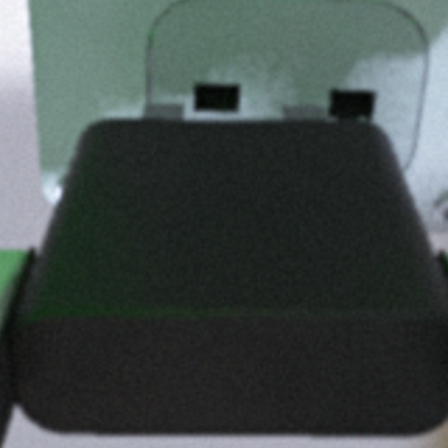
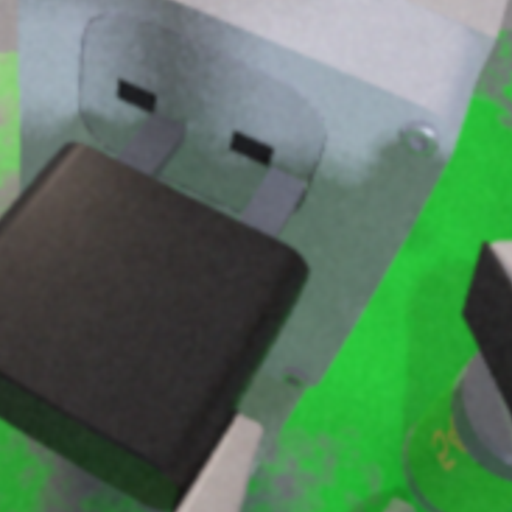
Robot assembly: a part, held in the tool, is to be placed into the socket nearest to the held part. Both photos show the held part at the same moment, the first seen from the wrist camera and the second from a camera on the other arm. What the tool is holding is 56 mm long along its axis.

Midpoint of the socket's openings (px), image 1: (284, 101)
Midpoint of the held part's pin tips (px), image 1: (233, 114)
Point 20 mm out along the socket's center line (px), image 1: (288, 163)
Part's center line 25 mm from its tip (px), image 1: (235, 200)
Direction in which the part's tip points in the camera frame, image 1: [0.00, -0.43, 0.90]
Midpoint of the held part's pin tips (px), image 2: (228, 152)
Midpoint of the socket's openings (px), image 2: (193, 122)
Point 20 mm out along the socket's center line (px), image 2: (138, 203)
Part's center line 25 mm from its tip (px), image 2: (154, 259)
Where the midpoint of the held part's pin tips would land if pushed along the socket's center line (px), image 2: (237, 137)
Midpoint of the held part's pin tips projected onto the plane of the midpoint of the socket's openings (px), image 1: (234, 104)

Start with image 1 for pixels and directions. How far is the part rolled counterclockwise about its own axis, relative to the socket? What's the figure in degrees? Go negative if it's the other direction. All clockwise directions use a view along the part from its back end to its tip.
+1

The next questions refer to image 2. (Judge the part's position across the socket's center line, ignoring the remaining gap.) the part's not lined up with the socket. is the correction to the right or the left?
to the left

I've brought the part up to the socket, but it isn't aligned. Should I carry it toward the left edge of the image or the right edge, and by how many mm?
The left edge, 8 mm

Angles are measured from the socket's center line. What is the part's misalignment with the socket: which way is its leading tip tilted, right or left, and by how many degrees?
Right, 2 degrees

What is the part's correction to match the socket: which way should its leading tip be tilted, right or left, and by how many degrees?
Left, 2 degrees
